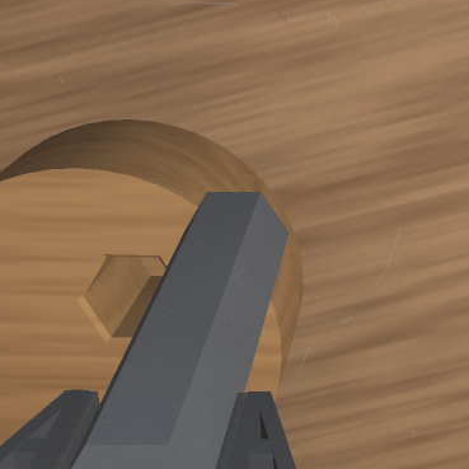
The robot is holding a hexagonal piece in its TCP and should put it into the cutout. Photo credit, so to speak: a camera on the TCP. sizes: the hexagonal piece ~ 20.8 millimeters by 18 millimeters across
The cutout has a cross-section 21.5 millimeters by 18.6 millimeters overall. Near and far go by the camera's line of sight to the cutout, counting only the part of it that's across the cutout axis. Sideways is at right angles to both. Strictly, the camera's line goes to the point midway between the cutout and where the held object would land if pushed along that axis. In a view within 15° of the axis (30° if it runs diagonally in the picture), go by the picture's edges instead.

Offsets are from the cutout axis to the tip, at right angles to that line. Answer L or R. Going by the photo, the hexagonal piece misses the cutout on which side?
R

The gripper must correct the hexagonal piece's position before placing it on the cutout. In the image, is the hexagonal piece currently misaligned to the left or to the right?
To the right

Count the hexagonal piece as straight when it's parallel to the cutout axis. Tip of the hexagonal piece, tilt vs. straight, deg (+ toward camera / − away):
6°

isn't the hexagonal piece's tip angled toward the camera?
yes

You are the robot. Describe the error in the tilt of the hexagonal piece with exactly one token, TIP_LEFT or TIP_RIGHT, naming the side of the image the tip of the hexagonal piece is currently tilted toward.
TIP_LEFT

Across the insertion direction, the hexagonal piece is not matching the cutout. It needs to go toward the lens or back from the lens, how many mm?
Back from the lens, 28.5 mm.
